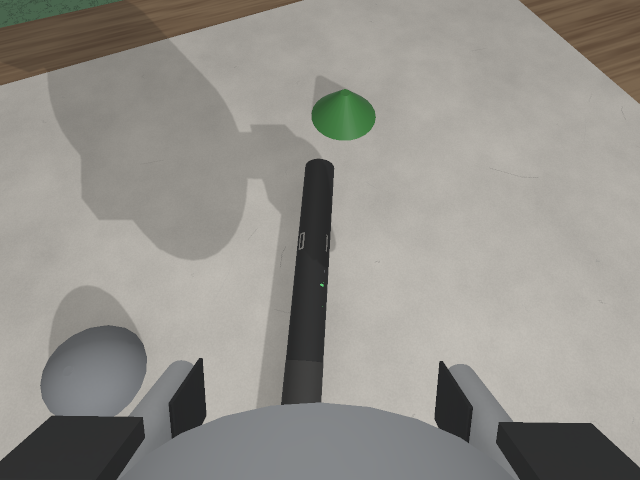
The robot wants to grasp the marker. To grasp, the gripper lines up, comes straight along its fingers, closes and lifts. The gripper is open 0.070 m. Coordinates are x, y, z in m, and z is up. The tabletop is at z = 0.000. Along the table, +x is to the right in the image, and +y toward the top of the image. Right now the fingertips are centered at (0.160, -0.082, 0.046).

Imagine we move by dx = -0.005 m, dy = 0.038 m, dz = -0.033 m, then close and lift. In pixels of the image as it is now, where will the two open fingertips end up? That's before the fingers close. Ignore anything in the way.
(231, 291) and (388, 293)

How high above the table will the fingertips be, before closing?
0.014 m

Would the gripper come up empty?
No
